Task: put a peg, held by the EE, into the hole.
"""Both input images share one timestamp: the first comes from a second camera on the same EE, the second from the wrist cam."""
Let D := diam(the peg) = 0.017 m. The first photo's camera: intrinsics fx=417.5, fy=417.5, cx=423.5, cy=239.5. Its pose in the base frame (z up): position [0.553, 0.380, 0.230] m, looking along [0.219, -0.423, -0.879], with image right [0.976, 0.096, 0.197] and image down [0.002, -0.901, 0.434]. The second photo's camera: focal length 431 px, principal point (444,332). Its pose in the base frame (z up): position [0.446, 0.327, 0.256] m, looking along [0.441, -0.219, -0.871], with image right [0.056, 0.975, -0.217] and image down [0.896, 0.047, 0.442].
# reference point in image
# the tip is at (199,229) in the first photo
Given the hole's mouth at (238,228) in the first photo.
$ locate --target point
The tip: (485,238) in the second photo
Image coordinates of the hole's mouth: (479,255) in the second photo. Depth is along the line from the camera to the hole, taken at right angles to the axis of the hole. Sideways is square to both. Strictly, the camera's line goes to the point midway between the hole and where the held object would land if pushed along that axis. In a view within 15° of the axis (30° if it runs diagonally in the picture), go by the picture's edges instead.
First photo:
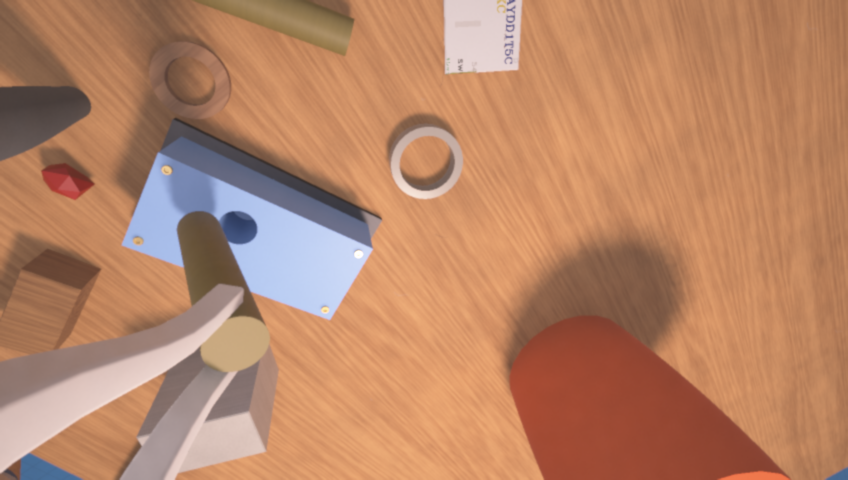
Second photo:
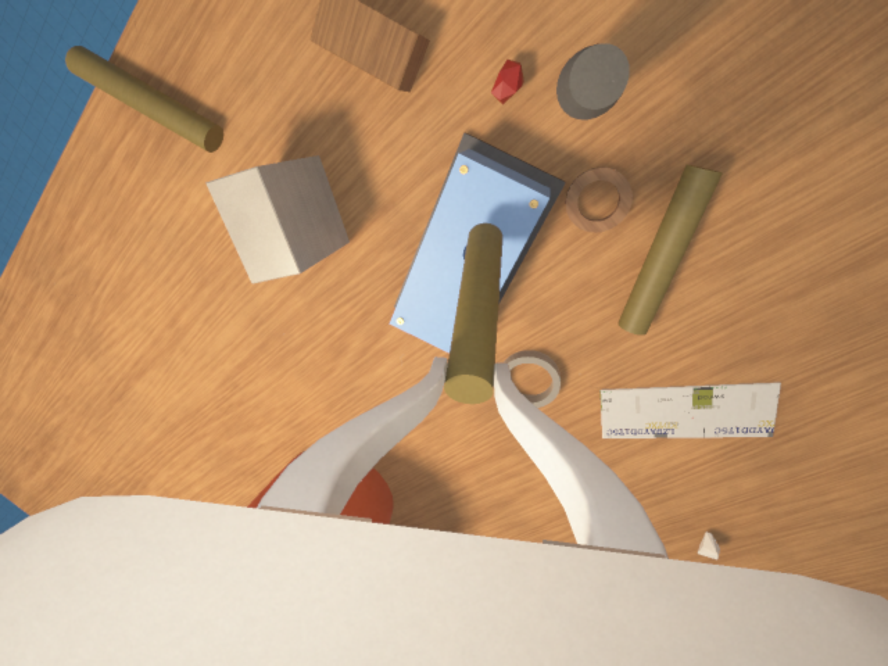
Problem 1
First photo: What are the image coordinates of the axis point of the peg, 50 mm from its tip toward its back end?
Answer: (215,279)

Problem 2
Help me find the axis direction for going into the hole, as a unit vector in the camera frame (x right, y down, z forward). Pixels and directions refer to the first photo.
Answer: [-0.20, -0.43, 0.88]

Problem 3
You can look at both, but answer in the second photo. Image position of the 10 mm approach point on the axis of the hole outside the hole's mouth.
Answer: (476,260)

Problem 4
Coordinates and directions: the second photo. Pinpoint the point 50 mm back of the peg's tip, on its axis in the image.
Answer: (477,308)

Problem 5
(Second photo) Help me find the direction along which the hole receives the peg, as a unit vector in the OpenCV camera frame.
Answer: [0.22, -0.44, 0.87]

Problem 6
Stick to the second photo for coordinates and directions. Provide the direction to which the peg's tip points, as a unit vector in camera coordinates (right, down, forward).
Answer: [0.13, -0.72, 0.68]

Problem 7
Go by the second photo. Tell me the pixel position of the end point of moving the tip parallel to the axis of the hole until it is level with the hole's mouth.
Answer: (489,231)

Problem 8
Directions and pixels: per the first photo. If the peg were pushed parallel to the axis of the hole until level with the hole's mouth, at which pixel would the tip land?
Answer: (207,217)

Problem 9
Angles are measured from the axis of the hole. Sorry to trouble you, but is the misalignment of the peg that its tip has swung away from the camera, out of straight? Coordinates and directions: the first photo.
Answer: Yes

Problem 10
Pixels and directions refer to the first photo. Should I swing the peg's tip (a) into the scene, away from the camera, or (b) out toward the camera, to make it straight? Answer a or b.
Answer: b

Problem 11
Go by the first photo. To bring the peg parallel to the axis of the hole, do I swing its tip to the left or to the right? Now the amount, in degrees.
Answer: right, 16°

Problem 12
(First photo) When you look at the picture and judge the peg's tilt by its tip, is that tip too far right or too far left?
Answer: The tip is too far left.
